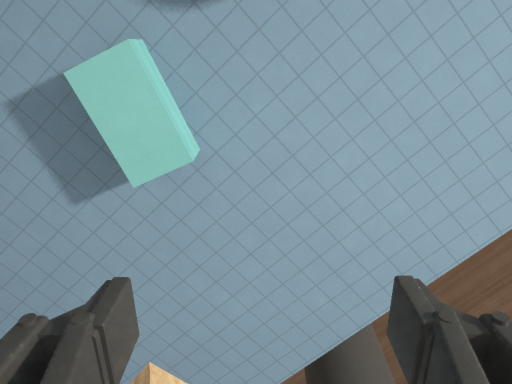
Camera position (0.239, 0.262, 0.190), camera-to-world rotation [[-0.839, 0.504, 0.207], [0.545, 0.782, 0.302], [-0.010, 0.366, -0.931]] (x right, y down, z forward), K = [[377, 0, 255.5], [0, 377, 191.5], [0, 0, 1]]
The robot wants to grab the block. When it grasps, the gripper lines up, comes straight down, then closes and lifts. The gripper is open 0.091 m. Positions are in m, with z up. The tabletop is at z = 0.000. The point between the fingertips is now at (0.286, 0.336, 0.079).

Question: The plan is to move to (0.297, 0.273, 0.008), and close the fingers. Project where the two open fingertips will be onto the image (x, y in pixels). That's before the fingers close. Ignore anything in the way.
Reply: (80, 134) and (266, 132)

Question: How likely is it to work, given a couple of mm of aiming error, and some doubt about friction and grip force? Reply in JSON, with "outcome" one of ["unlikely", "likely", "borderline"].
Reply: {"outcome": "likely"}

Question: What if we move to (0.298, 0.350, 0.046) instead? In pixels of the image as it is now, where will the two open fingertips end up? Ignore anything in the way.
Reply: (157, 292) and (356, 291)

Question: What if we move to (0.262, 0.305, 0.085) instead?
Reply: (125, 213) and (424, 211)

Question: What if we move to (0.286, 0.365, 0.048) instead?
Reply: (196, 306) and (395, 305)
